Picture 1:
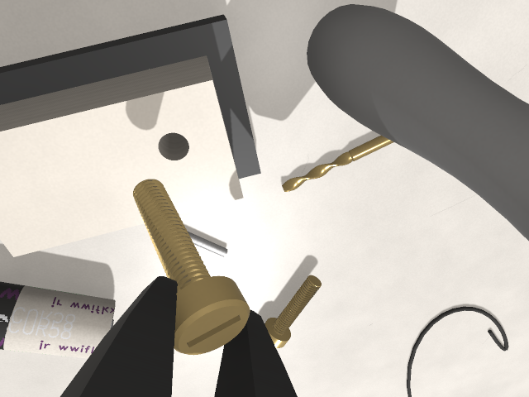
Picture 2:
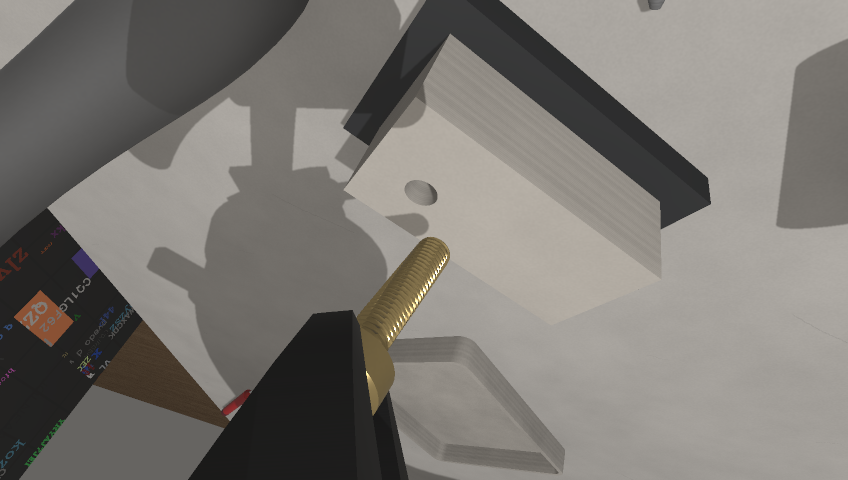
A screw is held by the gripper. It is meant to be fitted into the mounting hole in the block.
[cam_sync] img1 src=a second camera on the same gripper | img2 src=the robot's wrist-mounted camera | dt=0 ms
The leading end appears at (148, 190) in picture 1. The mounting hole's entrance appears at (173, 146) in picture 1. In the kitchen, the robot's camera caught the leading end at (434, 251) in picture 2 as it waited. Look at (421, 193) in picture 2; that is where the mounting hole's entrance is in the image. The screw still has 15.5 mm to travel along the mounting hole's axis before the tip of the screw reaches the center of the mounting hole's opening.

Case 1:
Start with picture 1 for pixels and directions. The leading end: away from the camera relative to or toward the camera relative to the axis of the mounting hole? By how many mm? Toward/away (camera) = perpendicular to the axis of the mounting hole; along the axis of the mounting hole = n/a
5.6 mm away
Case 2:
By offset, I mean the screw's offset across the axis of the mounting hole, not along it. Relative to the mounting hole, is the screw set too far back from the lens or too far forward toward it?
Too far back from the lens, 5.6 mm.
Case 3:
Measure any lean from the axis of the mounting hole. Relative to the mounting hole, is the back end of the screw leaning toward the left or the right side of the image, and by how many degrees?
Toward the right side, 19 degrees
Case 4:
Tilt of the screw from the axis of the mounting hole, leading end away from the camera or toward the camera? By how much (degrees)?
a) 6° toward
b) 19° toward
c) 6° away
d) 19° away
a
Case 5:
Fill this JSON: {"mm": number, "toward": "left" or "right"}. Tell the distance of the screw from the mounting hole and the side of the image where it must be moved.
{"mm": 5.6, "toward": "right"}
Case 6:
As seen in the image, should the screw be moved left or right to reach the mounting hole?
Right
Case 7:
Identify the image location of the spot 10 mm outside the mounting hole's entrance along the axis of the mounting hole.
(173, 163)
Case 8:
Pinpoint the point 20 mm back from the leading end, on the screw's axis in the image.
(174, 245)
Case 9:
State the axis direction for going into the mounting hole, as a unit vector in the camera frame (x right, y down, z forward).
[-0.18, -0.55, 0.82]
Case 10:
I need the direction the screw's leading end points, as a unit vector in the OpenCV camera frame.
[-0.47, -0.62, 0.63]
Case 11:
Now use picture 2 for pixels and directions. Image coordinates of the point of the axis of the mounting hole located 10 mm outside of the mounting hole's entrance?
(408, 222)
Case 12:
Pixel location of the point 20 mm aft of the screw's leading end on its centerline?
(395, 302)
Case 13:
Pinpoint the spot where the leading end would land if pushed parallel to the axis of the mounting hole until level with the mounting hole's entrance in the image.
(451, 203)
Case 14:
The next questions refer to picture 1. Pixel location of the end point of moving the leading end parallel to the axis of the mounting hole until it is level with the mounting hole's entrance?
(151, 162)
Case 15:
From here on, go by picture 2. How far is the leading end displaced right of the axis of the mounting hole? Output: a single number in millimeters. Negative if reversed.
7.9
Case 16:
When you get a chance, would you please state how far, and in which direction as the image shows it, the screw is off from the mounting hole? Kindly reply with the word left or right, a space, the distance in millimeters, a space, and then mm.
right 7.9 mm
